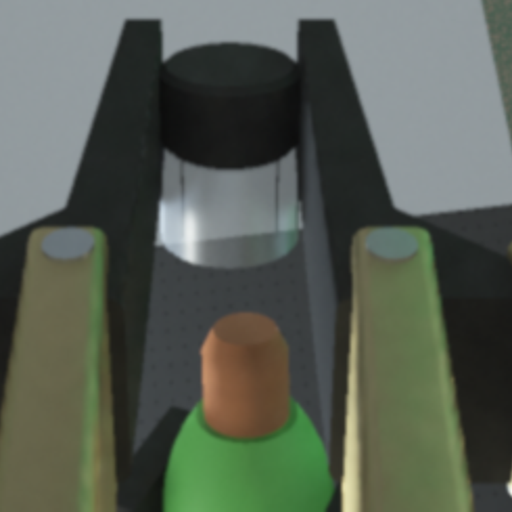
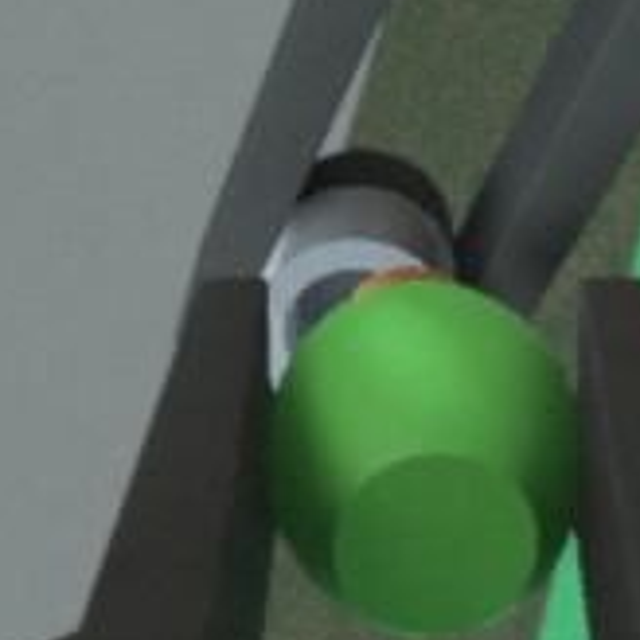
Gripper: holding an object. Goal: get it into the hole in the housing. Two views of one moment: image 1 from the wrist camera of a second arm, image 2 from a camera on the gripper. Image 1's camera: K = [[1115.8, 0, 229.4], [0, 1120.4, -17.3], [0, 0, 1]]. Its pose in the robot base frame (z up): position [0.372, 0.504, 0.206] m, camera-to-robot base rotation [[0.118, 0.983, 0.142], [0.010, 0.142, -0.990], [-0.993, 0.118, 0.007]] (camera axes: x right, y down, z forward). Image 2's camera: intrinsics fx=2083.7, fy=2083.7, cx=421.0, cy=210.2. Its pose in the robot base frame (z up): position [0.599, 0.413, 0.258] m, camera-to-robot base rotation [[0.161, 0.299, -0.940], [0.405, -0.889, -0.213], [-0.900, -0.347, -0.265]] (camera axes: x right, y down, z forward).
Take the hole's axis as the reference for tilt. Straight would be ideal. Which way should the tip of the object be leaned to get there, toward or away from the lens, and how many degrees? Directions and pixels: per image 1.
Toward the lens, 4°
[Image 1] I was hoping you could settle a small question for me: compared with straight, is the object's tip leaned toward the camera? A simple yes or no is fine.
No
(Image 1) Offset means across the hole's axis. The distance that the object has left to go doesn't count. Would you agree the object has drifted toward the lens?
Yes
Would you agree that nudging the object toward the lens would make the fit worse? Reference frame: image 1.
Yes
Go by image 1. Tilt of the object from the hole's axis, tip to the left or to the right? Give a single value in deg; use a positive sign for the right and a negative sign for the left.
-2
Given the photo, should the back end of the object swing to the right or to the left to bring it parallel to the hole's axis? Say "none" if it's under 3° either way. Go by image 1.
none
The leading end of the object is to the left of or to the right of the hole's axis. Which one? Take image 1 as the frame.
Right
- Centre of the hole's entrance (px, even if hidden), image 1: (229, 232)
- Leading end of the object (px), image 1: (244, 328)
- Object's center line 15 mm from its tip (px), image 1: (247, 432)
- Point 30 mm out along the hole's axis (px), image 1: (229, 424)
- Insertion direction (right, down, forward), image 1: [0.00, -0.96, -0.27]
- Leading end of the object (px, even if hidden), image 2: (408, 316)
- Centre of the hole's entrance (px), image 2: (354, 334)
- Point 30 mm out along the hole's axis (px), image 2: (343, 504)
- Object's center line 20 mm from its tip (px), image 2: (420, 416)
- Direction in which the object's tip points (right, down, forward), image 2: [-0.05, -0.33, 0.94]
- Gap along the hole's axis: 10 mm
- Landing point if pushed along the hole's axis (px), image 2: (408, 270)
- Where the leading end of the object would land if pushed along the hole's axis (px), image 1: (244, 262)
